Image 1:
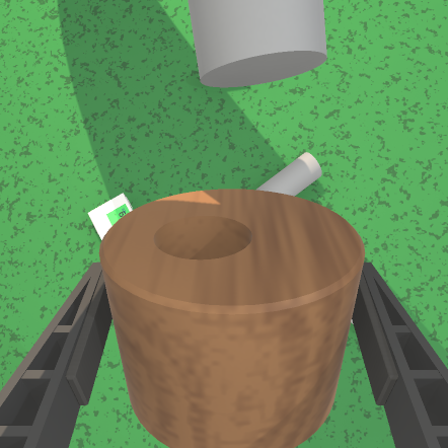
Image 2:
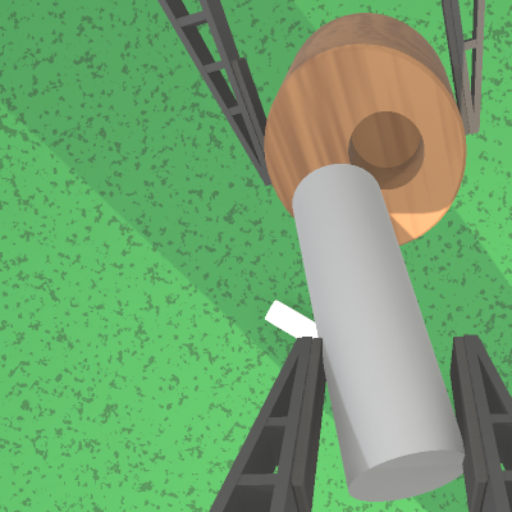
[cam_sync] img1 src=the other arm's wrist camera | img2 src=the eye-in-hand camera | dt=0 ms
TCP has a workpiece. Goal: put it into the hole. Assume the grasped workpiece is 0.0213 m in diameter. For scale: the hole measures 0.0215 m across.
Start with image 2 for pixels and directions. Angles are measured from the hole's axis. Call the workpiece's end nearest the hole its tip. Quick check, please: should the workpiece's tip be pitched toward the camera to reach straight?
No

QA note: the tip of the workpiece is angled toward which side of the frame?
Left
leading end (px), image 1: (262, 71)
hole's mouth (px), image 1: (203, 235)
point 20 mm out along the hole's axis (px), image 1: (198, 139)
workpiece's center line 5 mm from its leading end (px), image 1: (258, 37)
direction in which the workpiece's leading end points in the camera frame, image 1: [0.15, 0.94, 0.30]
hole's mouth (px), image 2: (386, 152)
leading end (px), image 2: (337, 203)
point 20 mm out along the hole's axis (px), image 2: (386, 182)
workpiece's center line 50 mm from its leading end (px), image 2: (383, 379)
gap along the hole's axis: 31.7 mm
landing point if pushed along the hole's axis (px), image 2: (344, 152)
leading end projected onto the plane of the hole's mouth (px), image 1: (256, 241)
